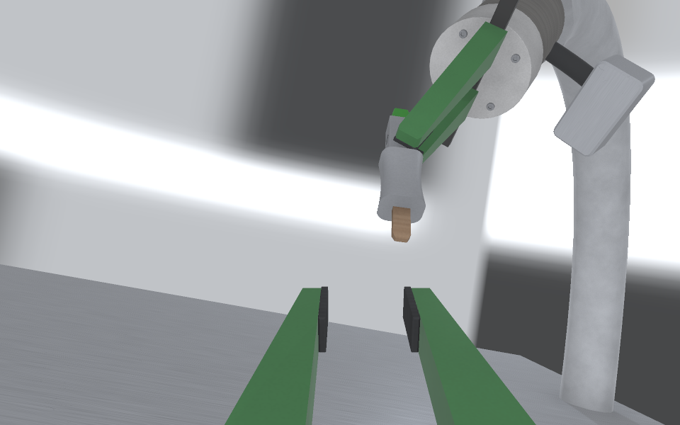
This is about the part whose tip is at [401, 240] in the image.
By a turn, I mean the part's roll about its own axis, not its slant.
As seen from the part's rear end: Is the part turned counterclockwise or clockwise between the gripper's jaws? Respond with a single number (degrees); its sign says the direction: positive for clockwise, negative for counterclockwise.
5

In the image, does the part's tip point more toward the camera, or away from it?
toward
